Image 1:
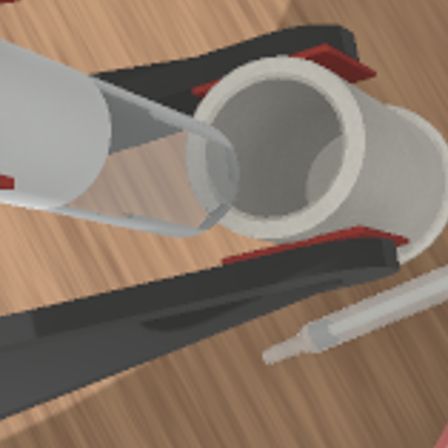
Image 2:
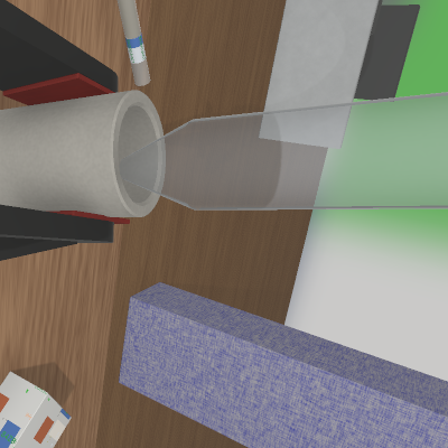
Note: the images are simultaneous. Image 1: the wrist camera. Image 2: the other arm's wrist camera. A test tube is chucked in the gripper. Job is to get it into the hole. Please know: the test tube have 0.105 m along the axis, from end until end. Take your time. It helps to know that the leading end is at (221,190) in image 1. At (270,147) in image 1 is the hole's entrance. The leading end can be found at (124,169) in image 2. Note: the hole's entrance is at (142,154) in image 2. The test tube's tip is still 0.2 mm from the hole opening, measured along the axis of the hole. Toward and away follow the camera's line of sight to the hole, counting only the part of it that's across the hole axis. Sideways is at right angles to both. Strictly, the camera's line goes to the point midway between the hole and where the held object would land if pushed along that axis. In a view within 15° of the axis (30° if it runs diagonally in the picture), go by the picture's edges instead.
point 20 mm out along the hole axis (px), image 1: (216,125)
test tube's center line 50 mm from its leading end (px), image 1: (53,139)
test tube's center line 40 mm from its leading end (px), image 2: (366,155)
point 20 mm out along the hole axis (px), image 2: (242,147)
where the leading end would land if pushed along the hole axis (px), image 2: (123,169)
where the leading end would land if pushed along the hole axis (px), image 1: (222,190)
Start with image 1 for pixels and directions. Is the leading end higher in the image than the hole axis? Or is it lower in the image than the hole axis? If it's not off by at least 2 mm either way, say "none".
lower
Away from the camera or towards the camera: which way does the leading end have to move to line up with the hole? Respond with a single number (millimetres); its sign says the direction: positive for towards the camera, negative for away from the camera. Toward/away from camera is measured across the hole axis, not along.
4
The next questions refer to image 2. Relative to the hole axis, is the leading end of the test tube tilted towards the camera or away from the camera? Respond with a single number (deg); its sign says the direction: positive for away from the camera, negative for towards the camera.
0
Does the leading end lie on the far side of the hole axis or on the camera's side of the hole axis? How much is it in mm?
camera's side, 9 mm
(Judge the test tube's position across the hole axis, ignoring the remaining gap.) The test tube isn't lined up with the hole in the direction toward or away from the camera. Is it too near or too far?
Too near
